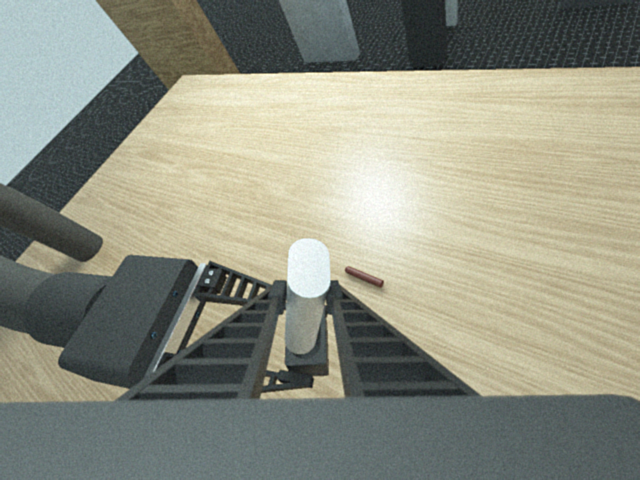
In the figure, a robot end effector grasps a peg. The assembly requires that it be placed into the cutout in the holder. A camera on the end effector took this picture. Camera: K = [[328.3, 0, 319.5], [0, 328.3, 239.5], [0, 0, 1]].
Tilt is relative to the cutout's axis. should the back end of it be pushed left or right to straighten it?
left
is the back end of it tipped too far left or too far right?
right
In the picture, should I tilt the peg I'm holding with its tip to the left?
No
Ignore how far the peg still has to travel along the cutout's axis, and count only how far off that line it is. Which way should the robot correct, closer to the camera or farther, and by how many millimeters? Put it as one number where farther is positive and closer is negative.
+7.7 mm
